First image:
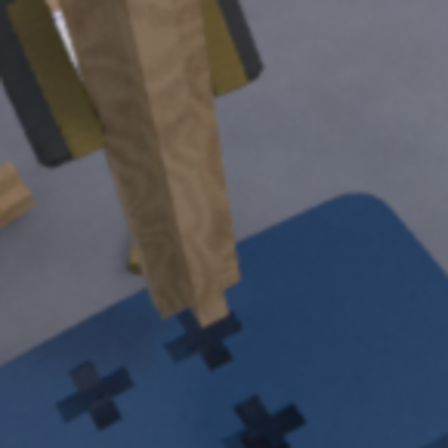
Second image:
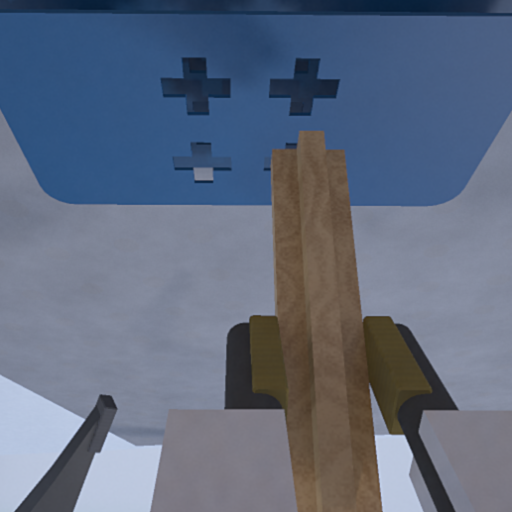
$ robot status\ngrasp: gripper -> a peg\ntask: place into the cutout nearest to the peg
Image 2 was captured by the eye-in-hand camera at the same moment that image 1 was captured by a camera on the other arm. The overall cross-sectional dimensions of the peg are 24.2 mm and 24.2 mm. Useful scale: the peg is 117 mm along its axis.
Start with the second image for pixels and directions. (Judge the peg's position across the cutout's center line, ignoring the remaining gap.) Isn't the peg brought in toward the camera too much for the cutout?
No

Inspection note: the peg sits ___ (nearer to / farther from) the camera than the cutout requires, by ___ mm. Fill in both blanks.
Farther from, 2.8 mm

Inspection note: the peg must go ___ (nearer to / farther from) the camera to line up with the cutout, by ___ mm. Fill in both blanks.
Nearer to, 2.8 mm
